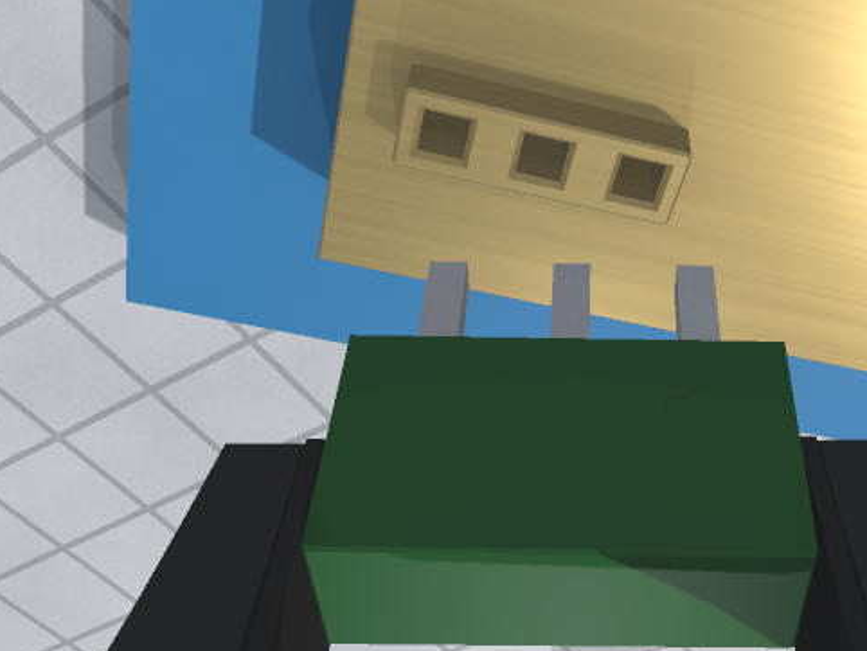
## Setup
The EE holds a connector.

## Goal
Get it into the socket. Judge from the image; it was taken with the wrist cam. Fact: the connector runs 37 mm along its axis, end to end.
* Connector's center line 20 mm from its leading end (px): (567, 432)
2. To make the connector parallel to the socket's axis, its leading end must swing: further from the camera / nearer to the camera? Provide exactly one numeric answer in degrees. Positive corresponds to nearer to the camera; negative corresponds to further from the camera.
-5
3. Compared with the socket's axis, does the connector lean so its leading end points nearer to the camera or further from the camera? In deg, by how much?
5° nearer
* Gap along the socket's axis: 28.2 mm
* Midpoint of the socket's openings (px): (542, 160)
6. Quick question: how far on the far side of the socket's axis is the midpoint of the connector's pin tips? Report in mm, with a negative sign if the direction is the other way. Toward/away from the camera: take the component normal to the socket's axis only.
-4.0
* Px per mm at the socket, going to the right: 8.4
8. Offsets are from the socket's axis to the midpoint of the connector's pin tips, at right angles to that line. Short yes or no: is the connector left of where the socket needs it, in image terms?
No
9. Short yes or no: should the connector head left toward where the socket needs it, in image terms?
Yes
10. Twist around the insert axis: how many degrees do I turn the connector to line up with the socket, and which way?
14°, clockwise
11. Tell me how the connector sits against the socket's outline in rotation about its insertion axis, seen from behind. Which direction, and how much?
Counterclockwise, 14 degrees
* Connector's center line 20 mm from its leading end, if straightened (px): (568, 418)
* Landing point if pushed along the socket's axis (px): (575, 133)
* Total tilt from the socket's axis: 5°
